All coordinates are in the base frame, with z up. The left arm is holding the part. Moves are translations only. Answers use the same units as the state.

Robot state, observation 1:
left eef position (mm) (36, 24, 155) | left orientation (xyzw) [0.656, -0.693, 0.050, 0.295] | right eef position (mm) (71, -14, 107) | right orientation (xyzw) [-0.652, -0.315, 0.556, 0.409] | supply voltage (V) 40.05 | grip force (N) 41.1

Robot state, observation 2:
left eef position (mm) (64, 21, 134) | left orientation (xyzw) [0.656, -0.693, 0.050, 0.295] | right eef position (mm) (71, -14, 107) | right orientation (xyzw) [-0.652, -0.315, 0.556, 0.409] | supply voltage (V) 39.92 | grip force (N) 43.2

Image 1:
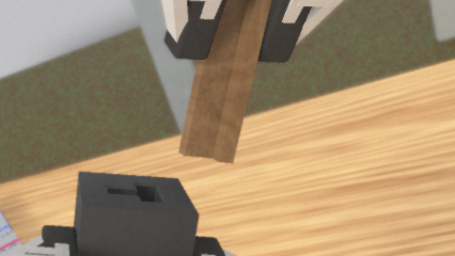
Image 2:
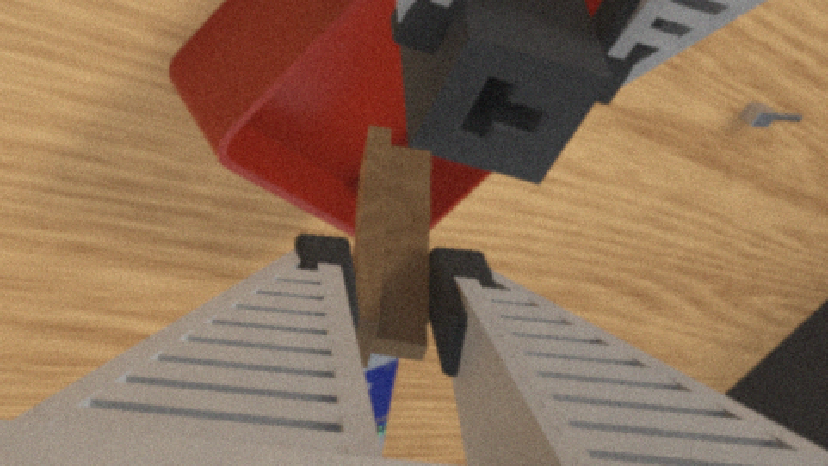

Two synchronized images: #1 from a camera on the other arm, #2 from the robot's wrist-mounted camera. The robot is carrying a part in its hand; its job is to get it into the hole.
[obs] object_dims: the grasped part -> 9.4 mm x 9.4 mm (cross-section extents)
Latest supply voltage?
39.92 V

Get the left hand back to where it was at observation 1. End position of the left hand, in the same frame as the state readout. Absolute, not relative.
(36, 24, 155)
